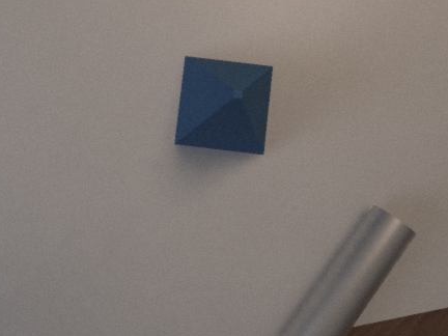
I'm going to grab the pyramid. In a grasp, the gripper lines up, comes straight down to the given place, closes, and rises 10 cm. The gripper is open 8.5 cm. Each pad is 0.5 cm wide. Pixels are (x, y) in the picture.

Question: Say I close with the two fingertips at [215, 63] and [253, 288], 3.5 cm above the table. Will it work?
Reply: Yes
